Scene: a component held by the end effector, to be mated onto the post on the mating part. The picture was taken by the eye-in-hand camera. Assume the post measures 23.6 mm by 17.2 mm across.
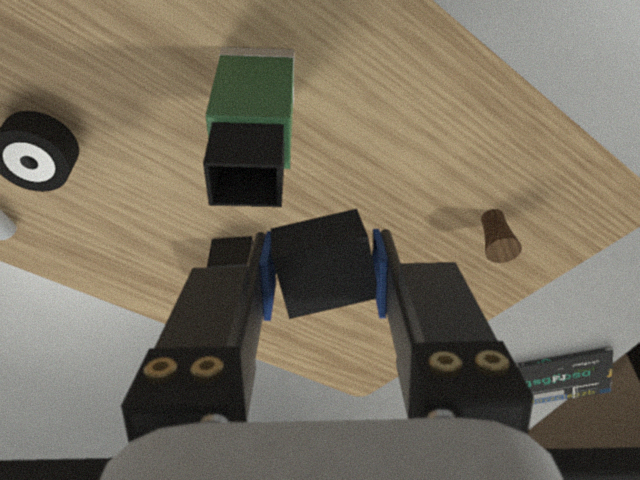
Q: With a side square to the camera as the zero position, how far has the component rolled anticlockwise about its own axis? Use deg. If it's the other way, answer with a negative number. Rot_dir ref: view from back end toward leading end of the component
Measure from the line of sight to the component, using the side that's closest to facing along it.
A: 0.4

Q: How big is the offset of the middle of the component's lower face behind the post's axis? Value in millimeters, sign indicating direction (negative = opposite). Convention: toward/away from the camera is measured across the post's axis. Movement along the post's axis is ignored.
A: 15.2

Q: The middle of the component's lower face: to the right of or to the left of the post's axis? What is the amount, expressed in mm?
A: Right, 25.2 mm

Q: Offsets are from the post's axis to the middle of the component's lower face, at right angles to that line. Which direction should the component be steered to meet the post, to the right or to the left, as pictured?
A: It should be steered to the left.

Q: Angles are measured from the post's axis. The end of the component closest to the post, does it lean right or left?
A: It leans left.

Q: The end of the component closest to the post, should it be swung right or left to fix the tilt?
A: It should be swung right.

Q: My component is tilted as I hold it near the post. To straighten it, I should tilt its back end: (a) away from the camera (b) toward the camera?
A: a

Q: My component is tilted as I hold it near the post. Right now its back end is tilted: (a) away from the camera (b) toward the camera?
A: b

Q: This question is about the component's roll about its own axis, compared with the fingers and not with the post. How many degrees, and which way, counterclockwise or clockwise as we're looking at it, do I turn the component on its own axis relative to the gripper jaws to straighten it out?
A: 10.4 degrees clockwise

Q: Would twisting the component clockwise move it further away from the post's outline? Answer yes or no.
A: No

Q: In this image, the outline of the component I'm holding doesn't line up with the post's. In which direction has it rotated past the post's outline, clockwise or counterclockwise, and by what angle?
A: Counterclockwise, 13.0°.
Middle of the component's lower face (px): (320, 247)
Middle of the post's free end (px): (243, 186)
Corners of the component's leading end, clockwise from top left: (270, 227), (356, 207), (367, 265), (285, 284)
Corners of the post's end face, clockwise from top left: (202, 162), (281, 165), (281, 207), (208, 205)
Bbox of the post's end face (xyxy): [202, 162, 281, 207]
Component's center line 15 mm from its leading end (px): (325, 270)
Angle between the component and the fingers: 7.0 deg
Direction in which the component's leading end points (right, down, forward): [-0.10, -0.45, 0.89]
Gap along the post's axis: 10.1 mm
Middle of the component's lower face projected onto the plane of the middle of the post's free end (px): (320, 225)
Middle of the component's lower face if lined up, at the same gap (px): (240, 207)
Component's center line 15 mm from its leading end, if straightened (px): (320, 283)
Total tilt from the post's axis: 19.2 deg
